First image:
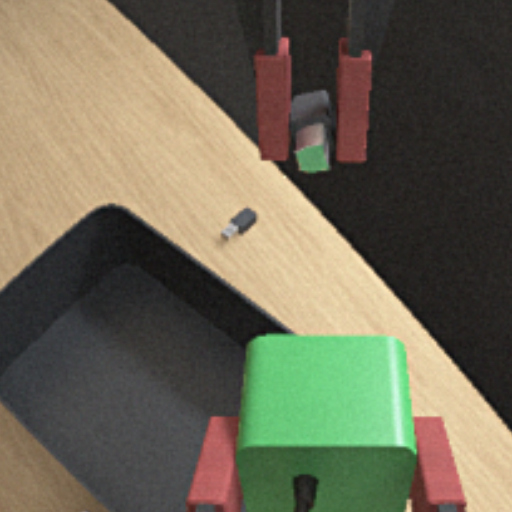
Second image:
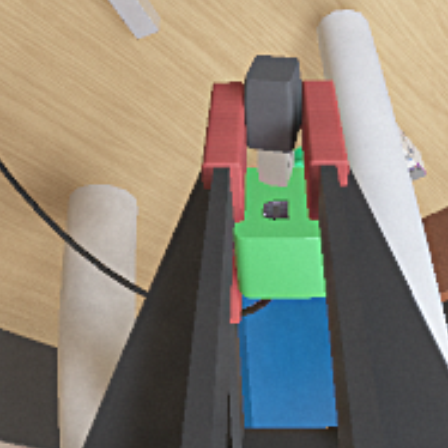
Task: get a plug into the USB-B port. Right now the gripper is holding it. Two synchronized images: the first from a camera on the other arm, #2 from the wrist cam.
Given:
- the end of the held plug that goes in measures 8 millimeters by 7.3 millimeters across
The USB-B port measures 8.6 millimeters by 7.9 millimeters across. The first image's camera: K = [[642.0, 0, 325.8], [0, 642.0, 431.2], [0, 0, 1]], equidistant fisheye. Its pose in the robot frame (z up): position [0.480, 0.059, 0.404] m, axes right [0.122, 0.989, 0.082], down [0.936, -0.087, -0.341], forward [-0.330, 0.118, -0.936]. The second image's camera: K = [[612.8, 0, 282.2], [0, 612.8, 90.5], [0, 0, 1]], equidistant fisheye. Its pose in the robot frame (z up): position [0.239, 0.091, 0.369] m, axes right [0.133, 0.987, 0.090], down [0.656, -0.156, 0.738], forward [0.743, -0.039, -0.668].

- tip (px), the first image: (312, 159)
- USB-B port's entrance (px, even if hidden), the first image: (307, 373)
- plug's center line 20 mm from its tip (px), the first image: (313, 125)
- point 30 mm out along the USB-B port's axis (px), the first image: (309, 290)
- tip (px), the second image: (275, 175)
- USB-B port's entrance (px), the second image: (276, 209)
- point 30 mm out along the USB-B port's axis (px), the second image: (274, 138)
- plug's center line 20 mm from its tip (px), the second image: (273, 108)
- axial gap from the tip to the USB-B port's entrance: 43.3 mm
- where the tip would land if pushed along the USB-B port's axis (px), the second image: (278, 287)
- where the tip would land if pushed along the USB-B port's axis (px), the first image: (308, 265)

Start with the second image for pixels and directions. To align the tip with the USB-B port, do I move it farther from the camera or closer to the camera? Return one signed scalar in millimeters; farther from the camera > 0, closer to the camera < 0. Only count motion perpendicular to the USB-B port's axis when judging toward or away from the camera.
+33.7

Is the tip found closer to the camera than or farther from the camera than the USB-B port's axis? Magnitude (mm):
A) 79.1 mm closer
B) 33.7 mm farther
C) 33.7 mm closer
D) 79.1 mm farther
C

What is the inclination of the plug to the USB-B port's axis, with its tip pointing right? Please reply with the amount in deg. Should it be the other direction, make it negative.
0

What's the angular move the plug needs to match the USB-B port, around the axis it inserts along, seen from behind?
12 degrees counterclockwise

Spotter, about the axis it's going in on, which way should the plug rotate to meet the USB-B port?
Counterclockwise

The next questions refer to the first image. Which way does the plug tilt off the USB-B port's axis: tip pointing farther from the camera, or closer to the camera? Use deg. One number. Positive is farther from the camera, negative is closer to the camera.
0
